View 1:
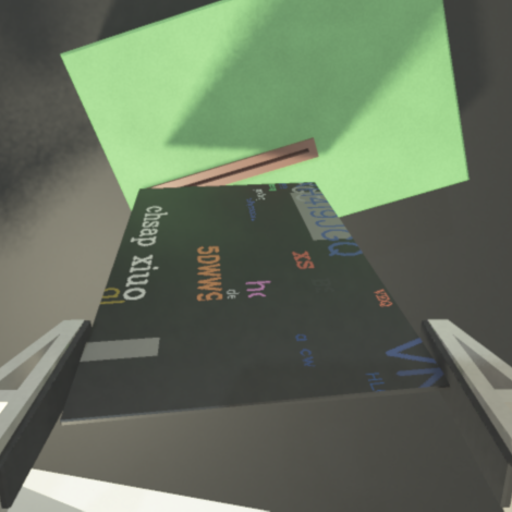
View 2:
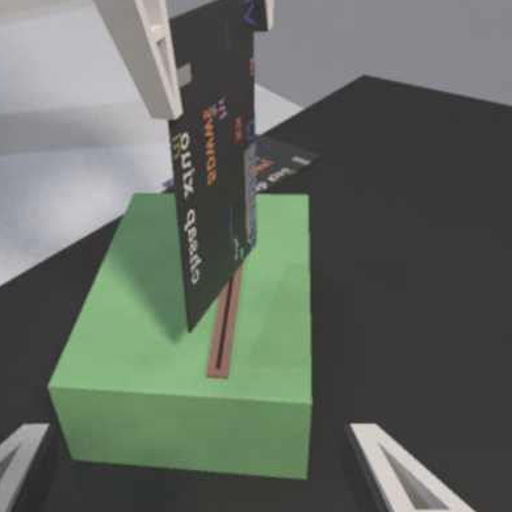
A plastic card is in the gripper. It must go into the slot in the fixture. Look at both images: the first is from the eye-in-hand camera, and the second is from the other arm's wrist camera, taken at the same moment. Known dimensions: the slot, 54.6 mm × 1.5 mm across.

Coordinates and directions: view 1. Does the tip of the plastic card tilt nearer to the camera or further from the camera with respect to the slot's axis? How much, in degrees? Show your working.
Tip at [228, 186]
50 mm back along its center line: [242, 269]
If it were straight, that would be at [223, 276]
The difference has a component of 7.5 px nearer to the camera
At about 4.1 px/mm, that's 7.5 / 4.1 = 1.8 mm
Its back end leans asin(1.8 / 50) = 2° that way, so its tip points further from the camera
So: further, 2°

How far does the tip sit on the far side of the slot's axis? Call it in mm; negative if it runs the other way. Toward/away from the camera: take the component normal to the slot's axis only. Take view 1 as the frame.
0.0

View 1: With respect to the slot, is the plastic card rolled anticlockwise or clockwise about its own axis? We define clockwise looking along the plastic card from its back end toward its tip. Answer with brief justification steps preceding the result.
Across its tip, its midline runs from [144, 189] to [310, 183]
Matched to the slot, that would run from [149, 212] to [307, 160]
So it's rolled about 17° clockwise
So: clockwise

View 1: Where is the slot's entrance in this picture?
[229, 174]

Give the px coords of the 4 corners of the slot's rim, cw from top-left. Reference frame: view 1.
[152, 194], [305, 148], [307, 152], [154, 198]

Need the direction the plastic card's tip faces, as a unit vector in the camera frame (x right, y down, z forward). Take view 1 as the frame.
[-0.12, -0.34, 0.93]

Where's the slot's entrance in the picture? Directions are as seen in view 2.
[227, 308]

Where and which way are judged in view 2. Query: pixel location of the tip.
[226, 284]

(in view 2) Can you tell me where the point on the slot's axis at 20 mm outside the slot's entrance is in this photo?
[224, 261]

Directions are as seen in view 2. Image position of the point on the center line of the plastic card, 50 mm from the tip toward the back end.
[219, 138]

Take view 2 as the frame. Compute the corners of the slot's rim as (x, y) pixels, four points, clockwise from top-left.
[232, 260], [236, 260], [220, 367], [215, 366]

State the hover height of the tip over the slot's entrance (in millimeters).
10.4 mm

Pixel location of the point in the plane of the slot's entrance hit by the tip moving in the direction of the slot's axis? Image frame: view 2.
[227, 307]

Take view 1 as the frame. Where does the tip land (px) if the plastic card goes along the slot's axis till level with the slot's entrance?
[229, 174]
